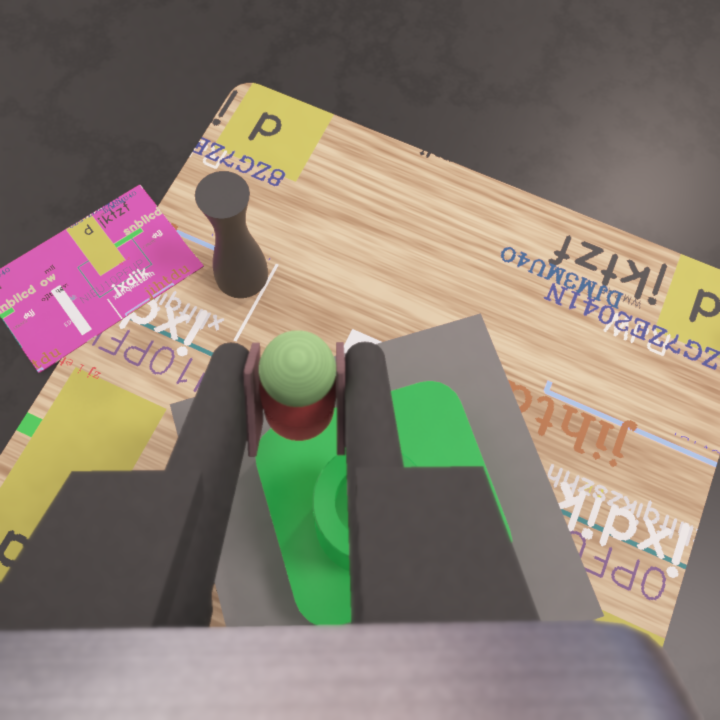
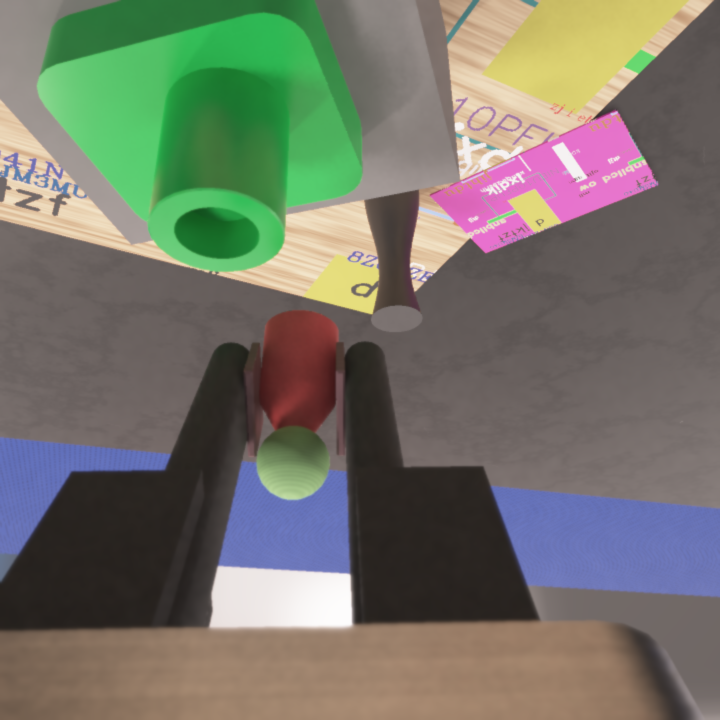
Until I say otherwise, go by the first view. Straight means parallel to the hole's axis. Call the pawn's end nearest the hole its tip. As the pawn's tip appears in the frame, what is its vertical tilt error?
Tip tilted up
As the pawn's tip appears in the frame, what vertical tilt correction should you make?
Tip tilted down
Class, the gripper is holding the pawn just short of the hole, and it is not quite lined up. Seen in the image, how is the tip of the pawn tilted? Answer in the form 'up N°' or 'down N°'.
up 4°
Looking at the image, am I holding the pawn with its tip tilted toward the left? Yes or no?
Yes
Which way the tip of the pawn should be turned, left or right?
It should be turned to the right.
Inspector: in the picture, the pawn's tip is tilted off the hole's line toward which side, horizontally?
Left
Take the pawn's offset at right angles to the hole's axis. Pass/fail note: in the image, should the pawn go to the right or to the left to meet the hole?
To the right
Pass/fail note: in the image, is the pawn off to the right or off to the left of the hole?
Off to the left
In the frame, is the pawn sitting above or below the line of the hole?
Above
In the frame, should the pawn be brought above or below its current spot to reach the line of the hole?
Below
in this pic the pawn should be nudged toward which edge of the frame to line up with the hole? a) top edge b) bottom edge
b
